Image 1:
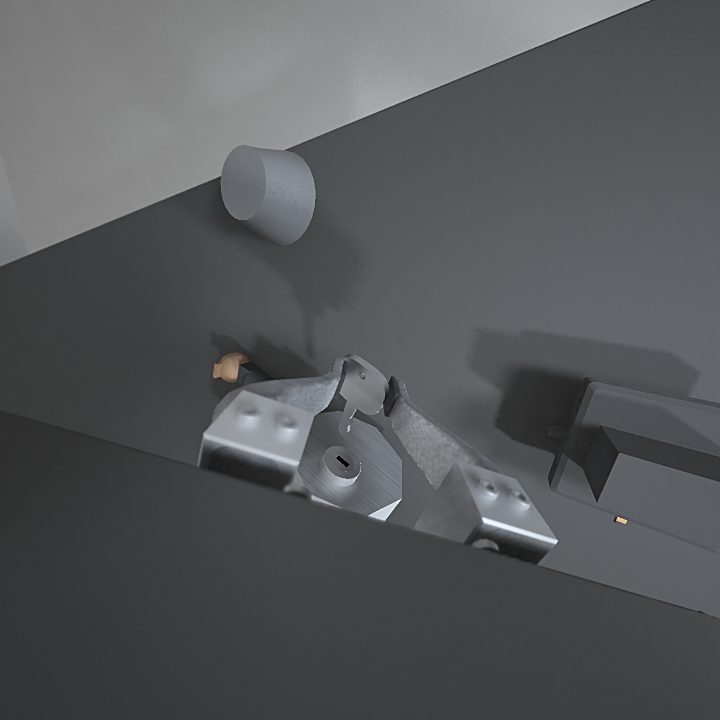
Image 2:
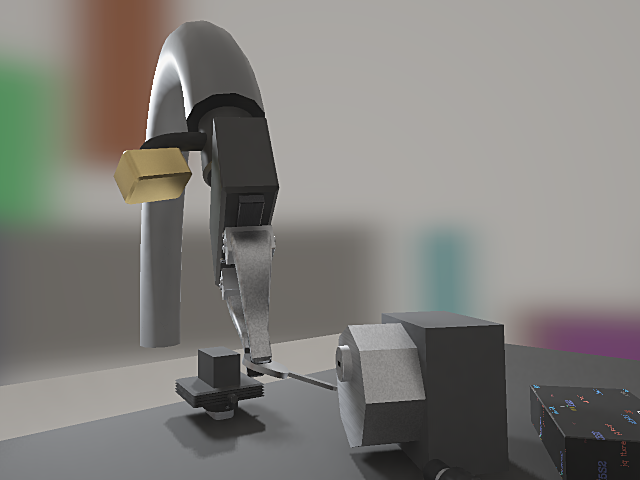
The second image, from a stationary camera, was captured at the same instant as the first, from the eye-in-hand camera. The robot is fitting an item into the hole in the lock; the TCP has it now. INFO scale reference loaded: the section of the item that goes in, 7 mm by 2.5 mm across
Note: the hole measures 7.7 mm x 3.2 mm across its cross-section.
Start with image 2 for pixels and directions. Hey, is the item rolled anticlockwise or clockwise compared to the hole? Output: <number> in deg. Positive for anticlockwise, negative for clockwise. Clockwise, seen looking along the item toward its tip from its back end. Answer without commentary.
-1
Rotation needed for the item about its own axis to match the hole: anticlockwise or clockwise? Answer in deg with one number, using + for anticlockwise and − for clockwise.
1
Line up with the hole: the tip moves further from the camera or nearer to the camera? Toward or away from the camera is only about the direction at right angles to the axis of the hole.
further
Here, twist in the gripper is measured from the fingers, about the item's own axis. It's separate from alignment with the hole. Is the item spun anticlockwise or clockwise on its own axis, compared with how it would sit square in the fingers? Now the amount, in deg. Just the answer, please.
clockwise, 29 deg
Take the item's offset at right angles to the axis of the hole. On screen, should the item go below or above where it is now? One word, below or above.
above
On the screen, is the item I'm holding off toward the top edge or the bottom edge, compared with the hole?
bottom
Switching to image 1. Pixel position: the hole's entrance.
x=342, y=461
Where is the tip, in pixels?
x=342, y=433
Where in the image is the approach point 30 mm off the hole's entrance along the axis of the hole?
x=365, y=421
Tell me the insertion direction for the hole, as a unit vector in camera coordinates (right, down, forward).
[-0.40, 0.82, 0.42]
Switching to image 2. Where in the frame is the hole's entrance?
x=339, y=363
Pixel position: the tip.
x=336, y=388
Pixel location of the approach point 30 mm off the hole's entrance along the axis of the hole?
x=292, y=366
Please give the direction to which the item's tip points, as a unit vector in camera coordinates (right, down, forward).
[0.93, 0.34, 0.14]
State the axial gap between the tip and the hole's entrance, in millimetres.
4 mm
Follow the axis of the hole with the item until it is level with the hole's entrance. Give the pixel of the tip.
x=343, y=388
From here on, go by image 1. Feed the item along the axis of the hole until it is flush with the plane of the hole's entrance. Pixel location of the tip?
x=340, y=438
